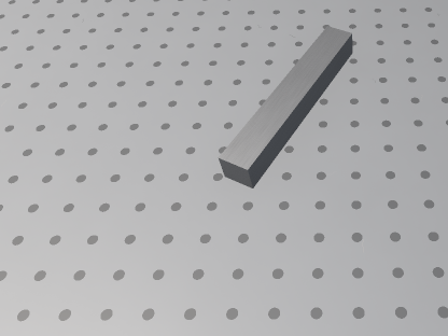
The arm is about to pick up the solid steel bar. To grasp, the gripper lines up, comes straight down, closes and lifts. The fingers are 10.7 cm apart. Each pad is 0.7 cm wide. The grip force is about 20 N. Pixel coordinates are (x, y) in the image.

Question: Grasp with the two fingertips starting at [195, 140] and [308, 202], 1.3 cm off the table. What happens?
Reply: It swings in the fingers, since they grip too far from its center of mass.
